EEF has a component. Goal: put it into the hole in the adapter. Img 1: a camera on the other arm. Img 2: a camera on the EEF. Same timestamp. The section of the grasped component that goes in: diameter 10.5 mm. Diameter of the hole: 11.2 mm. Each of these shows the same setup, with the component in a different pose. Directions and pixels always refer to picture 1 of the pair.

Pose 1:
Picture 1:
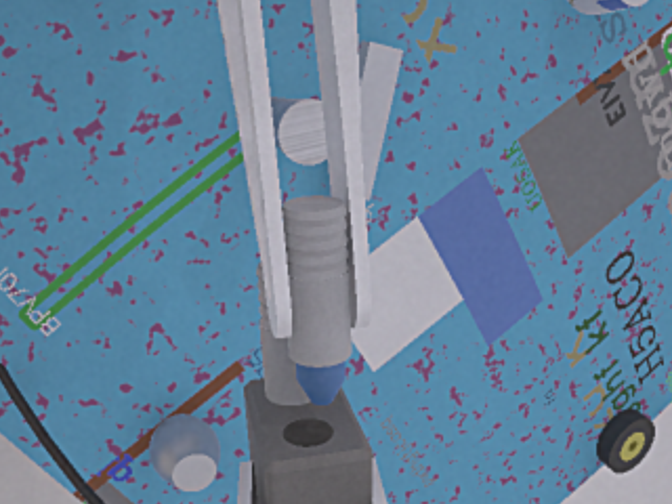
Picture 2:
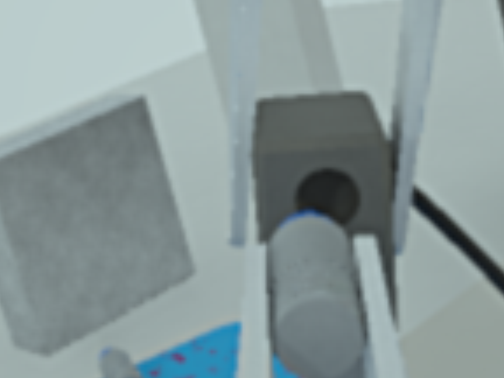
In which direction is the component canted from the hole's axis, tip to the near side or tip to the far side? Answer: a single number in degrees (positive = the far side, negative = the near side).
0
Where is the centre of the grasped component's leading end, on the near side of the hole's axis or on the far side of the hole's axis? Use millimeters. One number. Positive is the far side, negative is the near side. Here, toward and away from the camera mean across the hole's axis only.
4.0
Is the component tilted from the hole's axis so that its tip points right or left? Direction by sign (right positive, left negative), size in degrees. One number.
0
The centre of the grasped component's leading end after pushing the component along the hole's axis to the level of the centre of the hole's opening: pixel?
[322, 421]

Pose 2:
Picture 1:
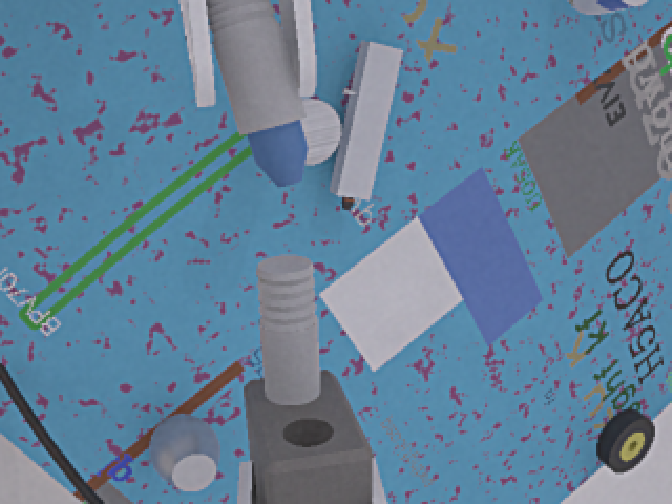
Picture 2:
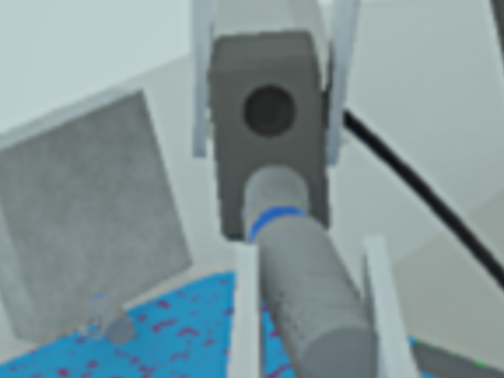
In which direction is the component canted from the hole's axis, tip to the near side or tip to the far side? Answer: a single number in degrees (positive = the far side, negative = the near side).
-7
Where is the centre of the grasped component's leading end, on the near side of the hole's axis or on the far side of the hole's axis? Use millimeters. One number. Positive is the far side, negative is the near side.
5.4
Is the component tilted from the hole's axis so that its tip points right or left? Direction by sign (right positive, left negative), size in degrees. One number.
12
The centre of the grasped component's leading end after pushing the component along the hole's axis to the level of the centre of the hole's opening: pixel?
[303, 419]
